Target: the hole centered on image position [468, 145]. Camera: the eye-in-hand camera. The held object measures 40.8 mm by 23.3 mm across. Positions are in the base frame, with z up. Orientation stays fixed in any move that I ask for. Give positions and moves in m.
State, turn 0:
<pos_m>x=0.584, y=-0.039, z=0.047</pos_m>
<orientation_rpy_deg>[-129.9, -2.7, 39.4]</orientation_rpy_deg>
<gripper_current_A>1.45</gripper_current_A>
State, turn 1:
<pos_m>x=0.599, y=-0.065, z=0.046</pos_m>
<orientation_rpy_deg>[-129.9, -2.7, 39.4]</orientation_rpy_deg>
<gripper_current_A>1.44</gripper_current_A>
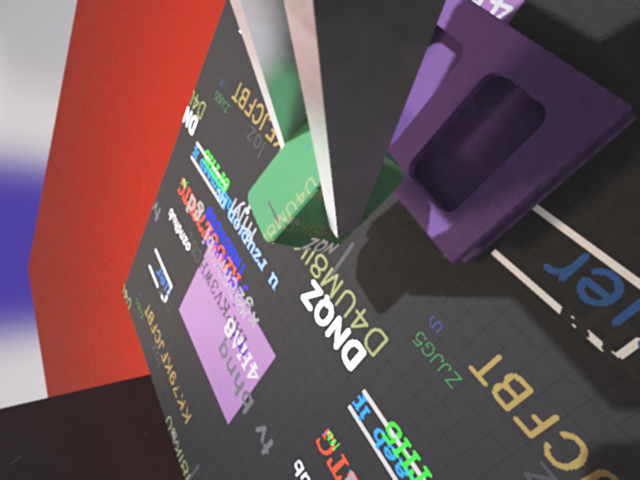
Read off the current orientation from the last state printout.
[-129.9, -2.7, 39.4]
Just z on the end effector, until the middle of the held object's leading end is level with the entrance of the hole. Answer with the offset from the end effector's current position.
x=0.000, y=0.000, z=-0.021
